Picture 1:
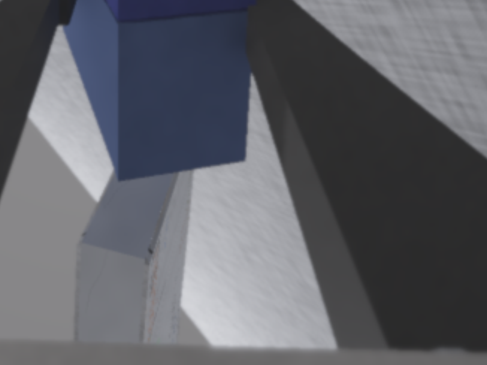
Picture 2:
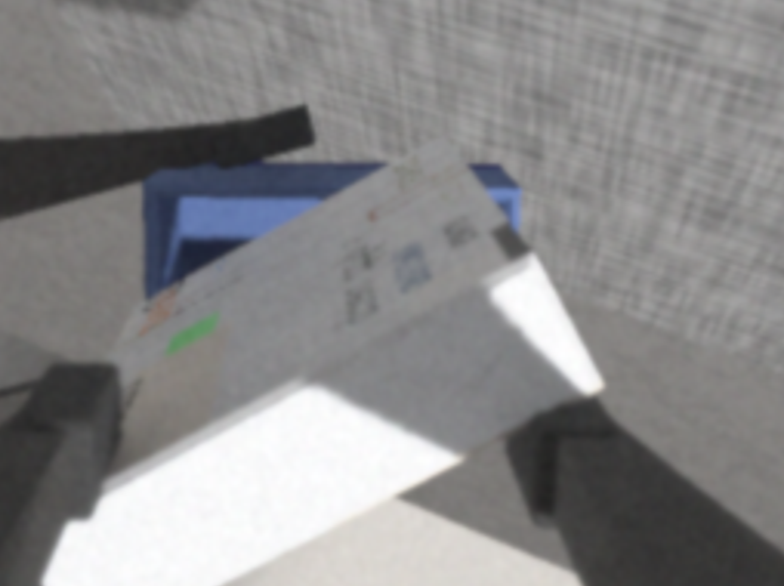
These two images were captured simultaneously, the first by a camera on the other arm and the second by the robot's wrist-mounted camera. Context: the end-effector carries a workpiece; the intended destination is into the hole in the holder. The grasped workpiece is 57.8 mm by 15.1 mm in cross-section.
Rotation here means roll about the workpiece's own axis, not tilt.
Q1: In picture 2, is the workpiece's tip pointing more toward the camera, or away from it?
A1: away
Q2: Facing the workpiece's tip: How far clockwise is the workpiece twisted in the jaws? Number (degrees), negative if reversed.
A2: +30
